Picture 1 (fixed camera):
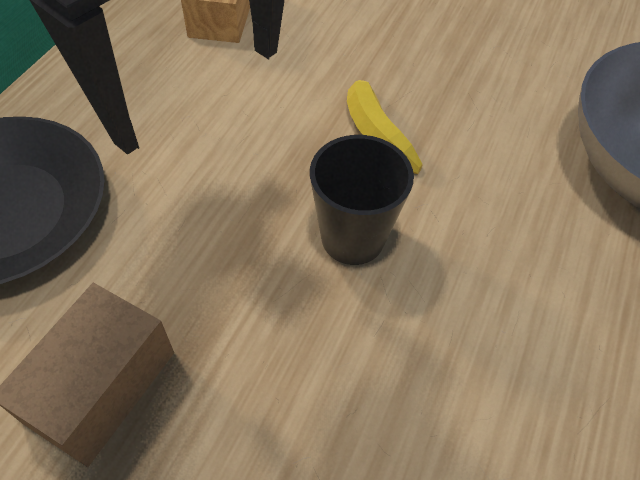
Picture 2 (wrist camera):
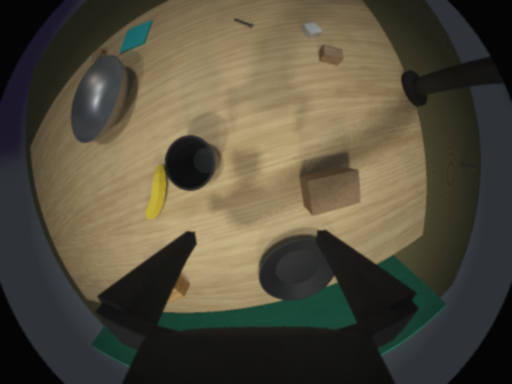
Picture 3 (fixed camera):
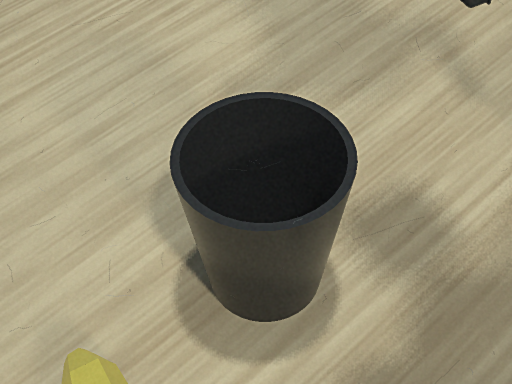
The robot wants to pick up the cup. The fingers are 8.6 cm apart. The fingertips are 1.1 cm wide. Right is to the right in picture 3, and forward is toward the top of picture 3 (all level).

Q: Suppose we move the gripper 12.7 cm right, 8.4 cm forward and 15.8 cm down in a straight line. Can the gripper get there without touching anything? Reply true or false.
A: false
